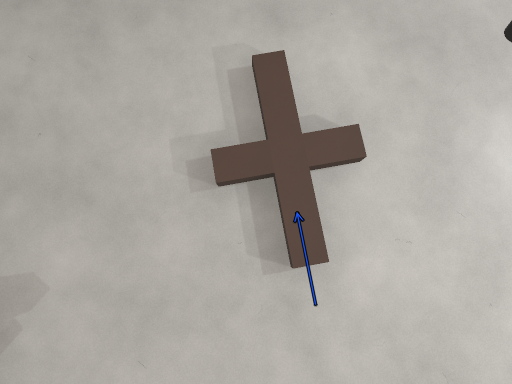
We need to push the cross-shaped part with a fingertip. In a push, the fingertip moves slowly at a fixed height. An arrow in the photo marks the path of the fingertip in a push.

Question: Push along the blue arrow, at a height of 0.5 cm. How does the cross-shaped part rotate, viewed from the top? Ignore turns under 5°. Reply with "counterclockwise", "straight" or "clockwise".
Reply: straight
